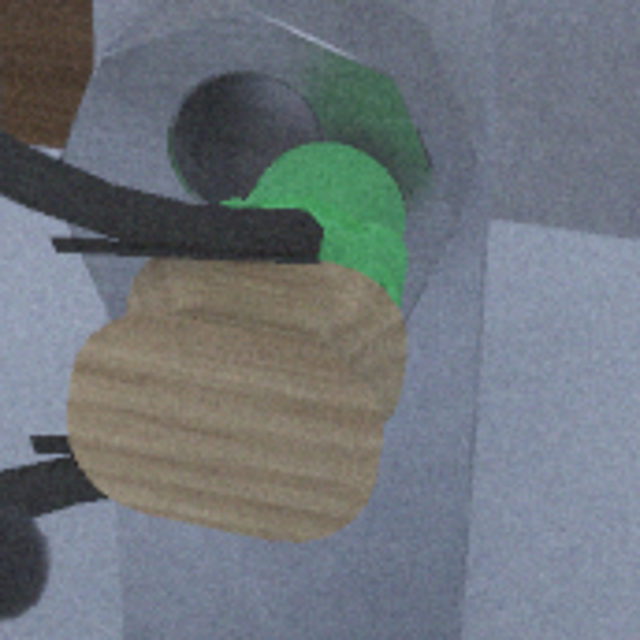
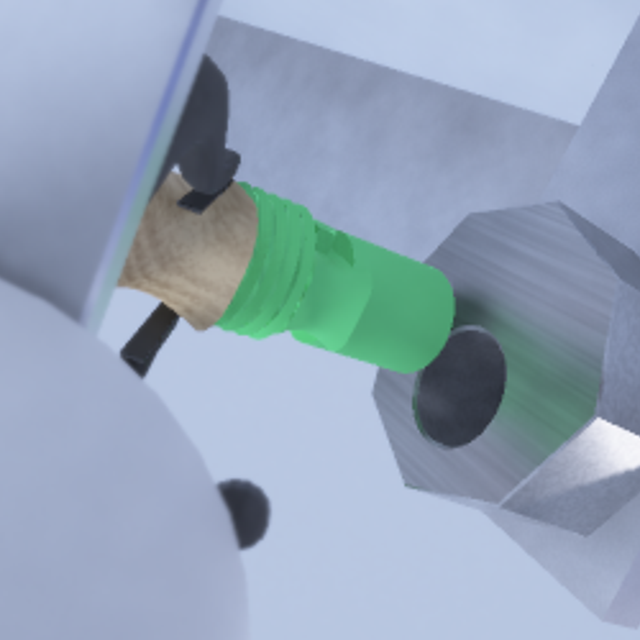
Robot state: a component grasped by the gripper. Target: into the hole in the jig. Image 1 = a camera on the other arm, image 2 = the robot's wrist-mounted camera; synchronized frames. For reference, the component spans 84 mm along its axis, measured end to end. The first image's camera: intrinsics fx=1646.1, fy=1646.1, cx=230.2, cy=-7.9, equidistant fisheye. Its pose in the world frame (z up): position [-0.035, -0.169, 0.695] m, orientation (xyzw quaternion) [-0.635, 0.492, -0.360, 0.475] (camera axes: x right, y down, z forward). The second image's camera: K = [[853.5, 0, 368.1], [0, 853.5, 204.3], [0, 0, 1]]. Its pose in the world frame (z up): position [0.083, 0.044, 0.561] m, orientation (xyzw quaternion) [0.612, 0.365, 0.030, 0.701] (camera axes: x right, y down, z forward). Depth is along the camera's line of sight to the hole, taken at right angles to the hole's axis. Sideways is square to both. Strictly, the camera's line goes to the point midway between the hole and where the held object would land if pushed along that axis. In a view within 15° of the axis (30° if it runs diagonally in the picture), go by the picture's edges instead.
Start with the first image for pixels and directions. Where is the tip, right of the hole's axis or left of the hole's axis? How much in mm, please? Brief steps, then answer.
Tip at [329, 214], hole at [246, 149]
Gap along the axis ≈ 5.9 mm
Pushed straight in, it lands at [336, 200]
Its miss has a component of 103.2 px right
Scale that way ≈ 5.68 px/mm
Offset = 103.2 / 5.68 = 18.2 mm
=> 18.2 mm right
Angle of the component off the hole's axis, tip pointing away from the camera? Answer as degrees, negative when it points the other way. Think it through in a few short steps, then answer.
Tip at [329, 214]
50 mm back along its center line: [273, 326]
If it were straight, that would be at [259, 353]
The difference has a component of 29.2 px toward the camera
At about 5.85 px/mm, that's 29.2 / 5.85 = 5.0 mm
Its back end leans asin(5.0 / 50) = 6° that way, so its tip points away from the camera
=> 6
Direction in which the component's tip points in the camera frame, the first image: [0.22, -0.20, 0.96]
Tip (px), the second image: [419, 320]
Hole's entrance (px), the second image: [457, 385]
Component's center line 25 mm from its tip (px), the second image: [336, 291]
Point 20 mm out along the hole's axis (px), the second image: [396, 359]
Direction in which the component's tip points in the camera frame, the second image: [0.79, 0.33, 0.51]
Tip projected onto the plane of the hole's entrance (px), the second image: [435, 328]
